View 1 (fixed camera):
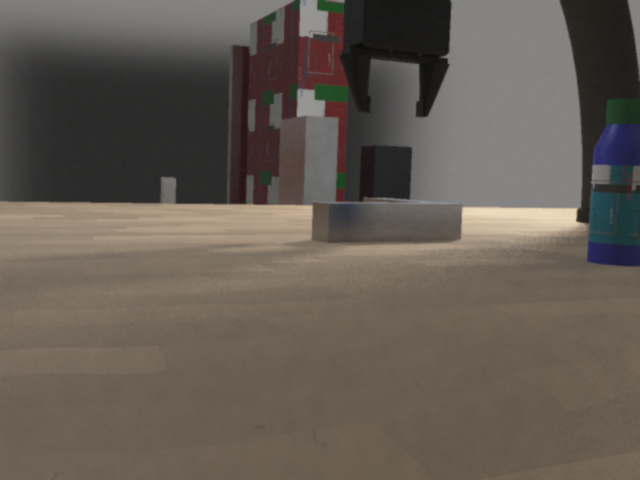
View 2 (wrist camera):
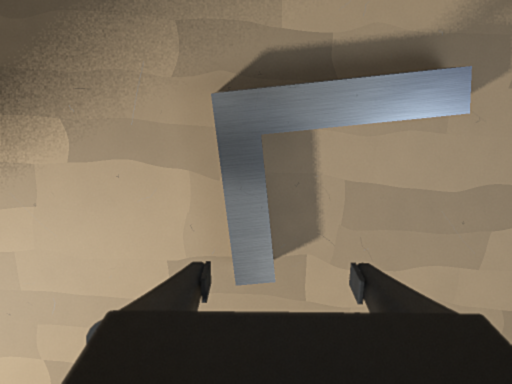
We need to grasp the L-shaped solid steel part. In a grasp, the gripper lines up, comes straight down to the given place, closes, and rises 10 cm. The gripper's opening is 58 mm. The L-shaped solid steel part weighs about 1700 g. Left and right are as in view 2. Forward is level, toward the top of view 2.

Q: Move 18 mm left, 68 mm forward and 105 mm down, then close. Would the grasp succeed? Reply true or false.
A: false
